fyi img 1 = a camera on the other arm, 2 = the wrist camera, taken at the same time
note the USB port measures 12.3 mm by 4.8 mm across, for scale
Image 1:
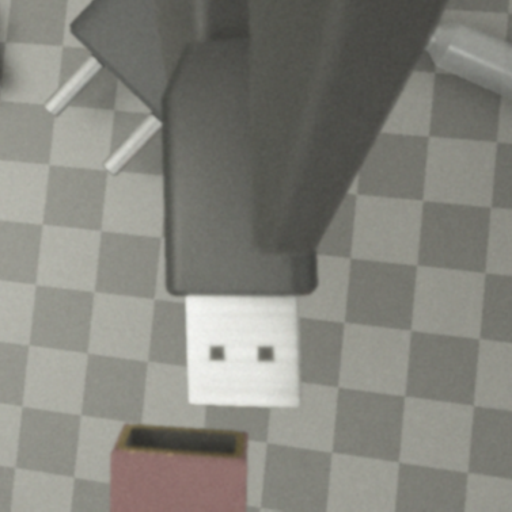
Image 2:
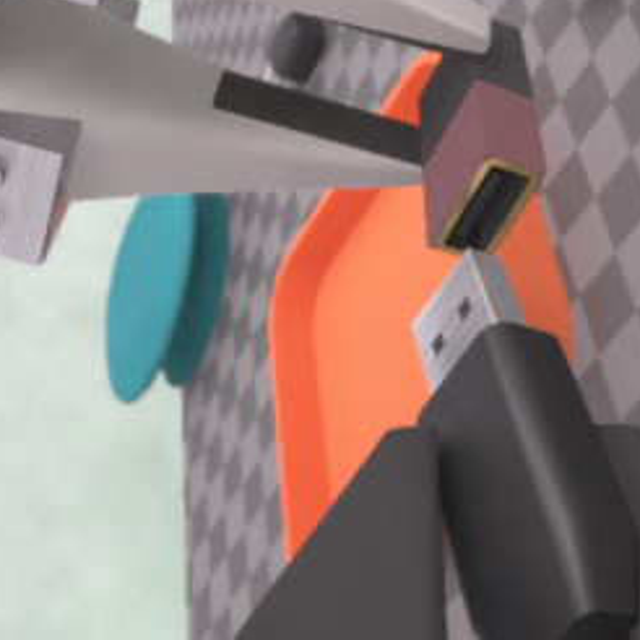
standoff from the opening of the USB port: 5.3 mm
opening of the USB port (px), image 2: [486, 211]
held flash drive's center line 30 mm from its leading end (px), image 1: [237, 132]

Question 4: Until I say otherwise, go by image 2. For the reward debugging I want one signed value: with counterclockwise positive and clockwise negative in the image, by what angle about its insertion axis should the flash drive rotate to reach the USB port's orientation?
6°
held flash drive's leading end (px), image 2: [455, 290]
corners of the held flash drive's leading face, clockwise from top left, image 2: [467, 245], [501, 256], [444, 333], [410, 324]
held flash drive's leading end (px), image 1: [245, 402]
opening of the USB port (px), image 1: [181, 440]
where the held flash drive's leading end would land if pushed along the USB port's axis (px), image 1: [244, 447]

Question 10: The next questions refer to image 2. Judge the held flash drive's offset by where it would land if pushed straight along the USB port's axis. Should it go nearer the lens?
Yes

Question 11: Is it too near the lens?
No
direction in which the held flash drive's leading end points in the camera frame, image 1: [0.02, 1.00, -0.06]
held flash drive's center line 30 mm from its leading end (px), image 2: [541, 544]
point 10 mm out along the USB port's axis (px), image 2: [494, 279]
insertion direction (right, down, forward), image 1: [-0.01, 0.99, 0.13]
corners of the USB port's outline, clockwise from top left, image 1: [131, 427], [237, 434], [235, 454], [123, 446]
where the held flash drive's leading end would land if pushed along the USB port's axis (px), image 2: [452, 255]

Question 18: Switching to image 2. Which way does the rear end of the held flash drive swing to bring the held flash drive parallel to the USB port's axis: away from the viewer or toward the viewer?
toward

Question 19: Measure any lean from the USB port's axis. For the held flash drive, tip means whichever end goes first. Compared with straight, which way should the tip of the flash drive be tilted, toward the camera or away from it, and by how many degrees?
Away from the camera, 2°

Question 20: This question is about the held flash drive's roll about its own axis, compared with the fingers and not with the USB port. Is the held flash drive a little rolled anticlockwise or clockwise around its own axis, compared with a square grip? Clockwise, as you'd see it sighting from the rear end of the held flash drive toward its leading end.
clockwise

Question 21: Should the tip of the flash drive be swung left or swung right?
It should be swung right.

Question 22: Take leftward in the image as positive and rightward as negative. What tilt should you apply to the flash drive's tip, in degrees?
-11°

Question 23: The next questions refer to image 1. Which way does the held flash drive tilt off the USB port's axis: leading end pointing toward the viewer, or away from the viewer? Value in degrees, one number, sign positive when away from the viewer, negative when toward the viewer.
-11

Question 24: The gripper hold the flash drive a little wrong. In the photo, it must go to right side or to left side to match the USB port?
Left side

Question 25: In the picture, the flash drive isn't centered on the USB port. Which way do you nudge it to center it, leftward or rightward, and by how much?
Leftward, 7.1 mm
